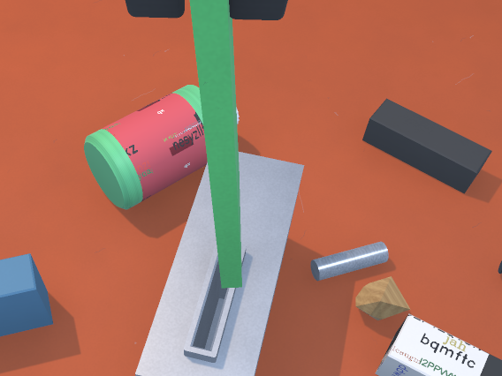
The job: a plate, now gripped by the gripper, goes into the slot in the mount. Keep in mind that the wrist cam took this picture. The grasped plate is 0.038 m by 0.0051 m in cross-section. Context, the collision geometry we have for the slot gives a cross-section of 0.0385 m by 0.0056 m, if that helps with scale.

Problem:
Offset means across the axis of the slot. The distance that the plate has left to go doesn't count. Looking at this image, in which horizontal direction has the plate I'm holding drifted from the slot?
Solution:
To the right.
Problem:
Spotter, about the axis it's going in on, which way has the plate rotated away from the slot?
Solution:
Counterclockwise
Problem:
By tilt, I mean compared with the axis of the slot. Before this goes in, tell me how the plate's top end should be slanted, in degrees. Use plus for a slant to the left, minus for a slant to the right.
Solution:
-5.3°
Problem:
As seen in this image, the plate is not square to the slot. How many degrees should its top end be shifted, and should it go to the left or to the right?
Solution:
5.3 degrees, to the right
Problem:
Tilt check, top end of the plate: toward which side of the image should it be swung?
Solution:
Right
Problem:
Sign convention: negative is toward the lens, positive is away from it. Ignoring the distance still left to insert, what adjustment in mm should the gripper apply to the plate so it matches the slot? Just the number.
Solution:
0.8
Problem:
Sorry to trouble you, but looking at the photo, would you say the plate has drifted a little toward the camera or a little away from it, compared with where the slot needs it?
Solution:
toward
